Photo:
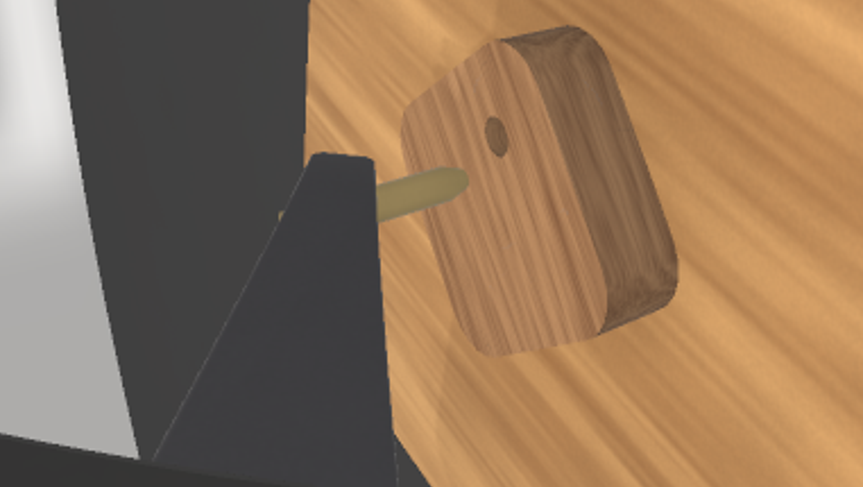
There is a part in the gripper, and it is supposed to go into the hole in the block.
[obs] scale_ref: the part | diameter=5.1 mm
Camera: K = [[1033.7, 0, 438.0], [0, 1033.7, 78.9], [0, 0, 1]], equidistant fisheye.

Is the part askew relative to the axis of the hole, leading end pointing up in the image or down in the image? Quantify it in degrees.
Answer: 1° up
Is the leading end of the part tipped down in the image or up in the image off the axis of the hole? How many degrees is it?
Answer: 1° up
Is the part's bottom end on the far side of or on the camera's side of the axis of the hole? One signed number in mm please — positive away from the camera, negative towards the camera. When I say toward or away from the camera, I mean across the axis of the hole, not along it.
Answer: -4.7
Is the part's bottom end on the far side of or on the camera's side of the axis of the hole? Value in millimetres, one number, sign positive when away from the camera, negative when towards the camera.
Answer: -4.7
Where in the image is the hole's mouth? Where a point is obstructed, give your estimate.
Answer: (496, 136)
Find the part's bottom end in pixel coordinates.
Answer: (462, 178)
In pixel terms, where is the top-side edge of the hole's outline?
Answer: (491, 116)
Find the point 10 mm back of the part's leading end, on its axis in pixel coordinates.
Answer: (402, 196)
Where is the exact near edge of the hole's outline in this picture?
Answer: (506, 133)
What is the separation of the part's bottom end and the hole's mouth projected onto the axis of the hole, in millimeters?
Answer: 9.9
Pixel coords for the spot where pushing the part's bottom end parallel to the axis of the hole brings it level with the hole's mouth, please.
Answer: (520, 162)
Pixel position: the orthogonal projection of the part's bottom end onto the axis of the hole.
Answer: (439, 151)
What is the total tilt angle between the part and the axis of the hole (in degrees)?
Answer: 3
